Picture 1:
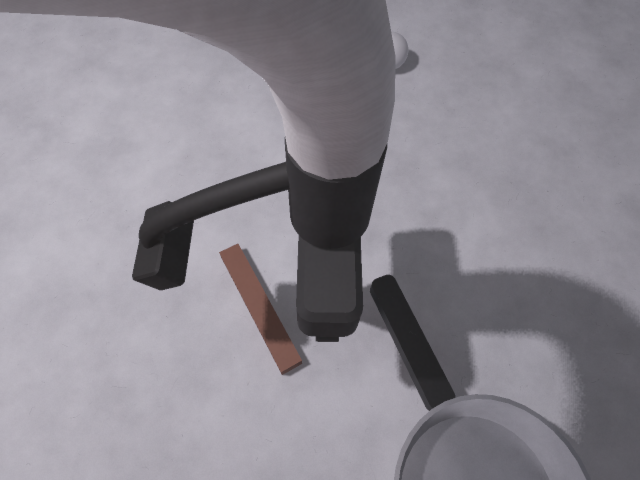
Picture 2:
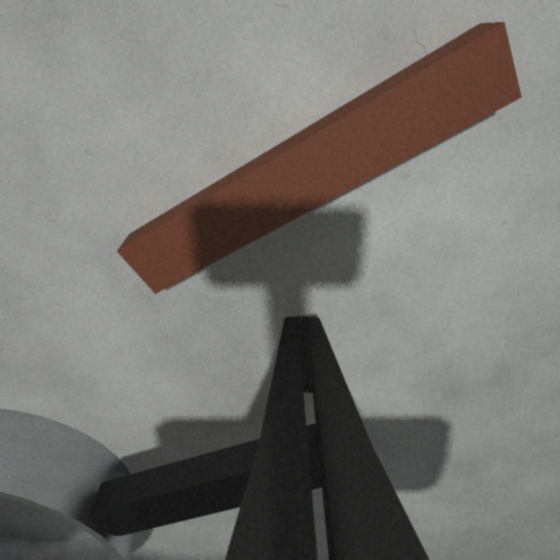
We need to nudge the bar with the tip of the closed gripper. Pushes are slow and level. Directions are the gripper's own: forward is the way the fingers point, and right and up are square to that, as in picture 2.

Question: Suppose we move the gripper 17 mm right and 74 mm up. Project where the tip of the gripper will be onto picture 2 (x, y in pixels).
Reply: (368, 118)

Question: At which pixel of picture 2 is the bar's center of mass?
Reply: (297, 175)

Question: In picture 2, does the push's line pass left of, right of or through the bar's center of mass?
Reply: Right of it

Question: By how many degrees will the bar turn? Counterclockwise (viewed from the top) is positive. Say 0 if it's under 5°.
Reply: 16
